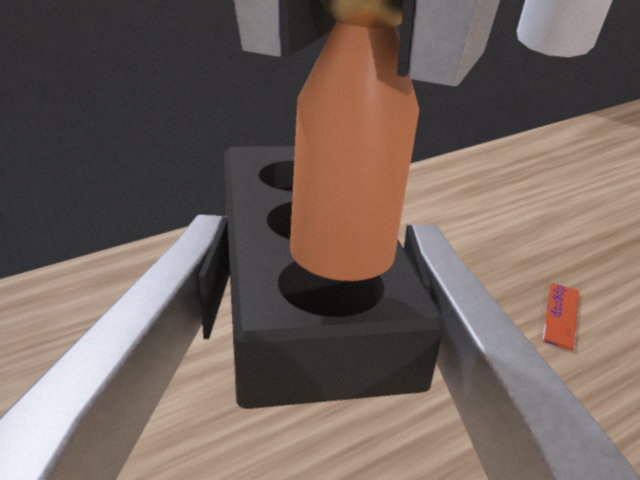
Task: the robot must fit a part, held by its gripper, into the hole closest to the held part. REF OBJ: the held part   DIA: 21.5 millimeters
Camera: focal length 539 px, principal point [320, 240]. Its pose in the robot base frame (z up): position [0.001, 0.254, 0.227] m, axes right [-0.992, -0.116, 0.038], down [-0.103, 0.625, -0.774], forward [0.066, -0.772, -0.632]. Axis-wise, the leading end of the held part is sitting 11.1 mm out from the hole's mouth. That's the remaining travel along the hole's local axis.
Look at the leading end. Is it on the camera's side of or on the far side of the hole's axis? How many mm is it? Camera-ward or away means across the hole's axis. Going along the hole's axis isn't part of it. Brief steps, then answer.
Leading end at [342, 252], hole at [331, 283]
Gap along the axis ≈ 11.1 mm
Pushed straight in, it lands at [338, 295]
Its miss has a component of 11.8 px towards the camera
Scale that way ≈ 2.68 px/mm
Offset = 11.8 / 2.68 = 4.4 mm
=> 4.4 mm to the camera's side

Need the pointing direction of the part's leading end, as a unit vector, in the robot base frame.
[0.01, 0.16, -0.99]

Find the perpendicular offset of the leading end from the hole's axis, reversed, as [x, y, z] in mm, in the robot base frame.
[2.0, -4.3, -0.6]

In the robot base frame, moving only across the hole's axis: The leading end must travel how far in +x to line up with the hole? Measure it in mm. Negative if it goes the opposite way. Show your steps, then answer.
Move right ≈ -1.8 mm, along [-1.00, -0.04, -0.01]
Move away from the camera ≈ 4.4 mm, along [0.04, -0.99, -0.14]
x: -1.8 × -1.0 + 4.4 × 0.04 = 2.0 mm
=> 2.0

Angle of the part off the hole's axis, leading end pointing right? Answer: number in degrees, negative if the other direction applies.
-1

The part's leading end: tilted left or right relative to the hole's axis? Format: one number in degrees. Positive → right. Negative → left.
-1

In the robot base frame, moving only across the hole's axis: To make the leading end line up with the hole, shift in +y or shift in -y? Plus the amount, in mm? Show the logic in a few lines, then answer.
Move right ≈ -1.8 mm, along [-1.00, -0.04, -0.01]
Move away from the camera ≈ 4.4 mm, along [0.04, -0.99, -0.14]
y: -1.8 × -0.04 + 4.4 × -0.99 = -4.3 mm
=> 4.3 mm -y
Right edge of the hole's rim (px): [384, 287]
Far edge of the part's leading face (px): [343, 228]
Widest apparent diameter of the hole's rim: 107 px
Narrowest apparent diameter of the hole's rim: 62 px
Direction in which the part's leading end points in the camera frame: [-0.07, 0.86, 0.50]
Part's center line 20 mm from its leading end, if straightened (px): [350, 162]
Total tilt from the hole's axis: 1°
